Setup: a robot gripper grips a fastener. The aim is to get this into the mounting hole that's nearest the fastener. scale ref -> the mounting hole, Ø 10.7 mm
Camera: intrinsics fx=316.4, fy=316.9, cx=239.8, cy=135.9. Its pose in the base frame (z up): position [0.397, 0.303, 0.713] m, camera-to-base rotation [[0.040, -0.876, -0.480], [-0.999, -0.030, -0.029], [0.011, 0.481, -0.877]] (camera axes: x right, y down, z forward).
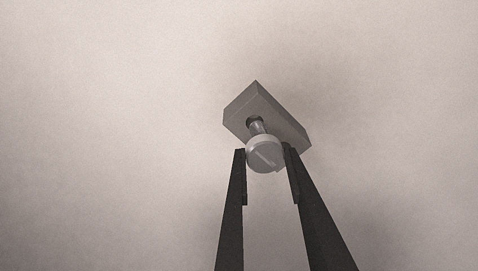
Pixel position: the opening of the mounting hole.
(254, 122)
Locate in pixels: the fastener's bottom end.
(257, 127)
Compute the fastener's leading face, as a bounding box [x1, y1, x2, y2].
[249, 120, 265, 134]
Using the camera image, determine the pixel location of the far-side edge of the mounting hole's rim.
(255, 130)
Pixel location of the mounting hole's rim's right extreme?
(263, 121)
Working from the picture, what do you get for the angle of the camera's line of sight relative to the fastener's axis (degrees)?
28°
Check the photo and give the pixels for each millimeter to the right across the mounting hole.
1.7
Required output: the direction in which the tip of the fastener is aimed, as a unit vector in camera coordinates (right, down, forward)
[-0.07, -0.48, 0.87]
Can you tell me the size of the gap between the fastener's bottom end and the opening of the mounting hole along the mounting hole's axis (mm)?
5 mm
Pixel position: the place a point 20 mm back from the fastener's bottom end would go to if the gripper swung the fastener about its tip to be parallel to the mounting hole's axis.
(259, 145)
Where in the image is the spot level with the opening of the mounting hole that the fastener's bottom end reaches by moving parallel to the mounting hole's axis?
(256, 124)
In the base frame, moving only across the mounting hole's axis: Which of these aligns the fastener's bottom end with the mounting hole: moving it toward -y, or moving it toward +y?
+y
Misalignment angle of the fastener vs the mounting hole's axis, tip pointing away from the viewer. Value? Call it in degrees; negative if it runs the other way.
-1
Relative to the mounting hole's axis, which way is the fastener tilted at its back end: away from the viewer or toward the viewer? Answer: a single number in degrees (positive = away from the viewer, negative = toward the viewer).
1
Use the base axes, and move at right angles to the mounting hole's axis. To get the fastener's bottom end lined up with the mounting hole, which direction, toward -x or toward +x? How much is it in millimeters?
+x, 1 mm
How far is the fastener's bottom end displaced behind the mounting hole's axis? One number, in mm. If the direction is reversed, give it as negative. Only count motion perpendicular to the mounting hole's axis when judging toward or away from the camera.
1
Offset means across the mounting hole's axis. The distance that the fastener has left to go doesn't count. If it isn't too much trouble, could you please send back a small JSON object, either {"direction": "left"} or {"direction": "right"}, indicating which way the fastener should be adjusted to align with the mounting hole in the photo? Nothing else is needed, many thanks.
{"direction": "left"}
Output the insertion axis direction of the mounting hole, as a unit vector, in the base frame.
[0.00, 0.00, -1.00]
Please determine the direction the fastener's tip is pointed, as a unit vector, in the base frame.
[0.00, 0.06, -1.00]
